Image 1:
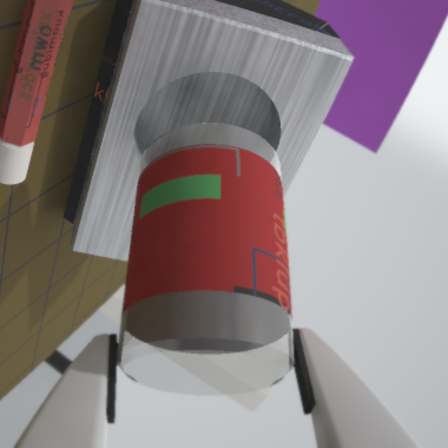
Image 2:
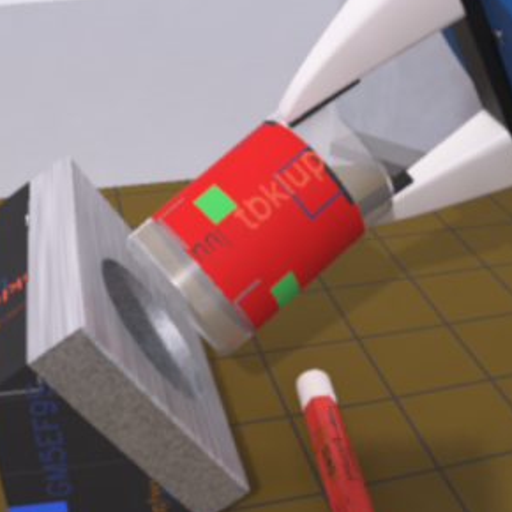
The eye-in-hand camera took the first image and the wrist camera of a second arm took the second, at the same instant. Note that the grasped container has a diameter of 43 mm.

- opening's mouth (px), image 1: (208, 138)
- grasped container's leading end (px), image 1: (210, 166)
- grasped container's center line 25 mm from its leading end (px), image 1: (209, 235)
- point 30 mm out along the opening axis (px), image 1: (219, 200)
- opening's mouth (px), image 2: (154, 329)
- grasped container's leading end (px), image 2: (173, 300)
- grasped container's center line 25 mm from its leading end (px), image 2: (240, 241)
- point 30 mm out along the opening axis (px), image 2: (243, 267)
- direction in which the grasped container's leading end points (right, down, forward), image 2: [-0.73, 0.65, -0.22]
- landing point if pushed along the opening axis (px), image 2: (149, 317)
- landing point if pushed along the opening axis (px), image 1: (207, 151)

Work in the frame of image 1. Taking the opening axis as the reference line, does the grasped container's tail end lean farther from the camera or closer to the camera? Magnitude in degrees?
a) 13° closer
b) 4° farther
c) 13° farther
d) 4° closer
c

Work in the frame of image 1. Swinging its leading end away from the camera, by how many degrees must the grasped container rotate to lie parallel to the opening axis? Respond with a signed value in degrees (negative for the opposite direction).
+13

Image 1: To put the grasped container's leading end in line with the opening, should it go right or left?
right

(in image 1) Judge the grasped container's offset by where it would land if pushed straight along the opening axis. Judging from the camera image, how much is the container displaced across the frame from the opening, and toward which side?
1.0 mm toward the left

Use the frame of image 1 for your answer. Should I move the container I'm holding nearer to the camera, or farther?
I should move it nearer.

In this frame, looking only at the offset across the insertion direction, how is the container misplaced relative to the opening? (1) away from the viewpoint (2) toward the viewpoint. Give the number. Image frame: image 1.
1

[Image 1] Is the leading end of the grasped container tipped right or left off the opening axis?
right

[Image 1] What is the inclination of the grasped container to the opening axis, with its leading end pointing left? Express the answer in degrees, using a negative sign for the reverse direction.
-8

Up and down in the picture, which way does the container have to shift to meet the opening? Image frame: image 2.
Down
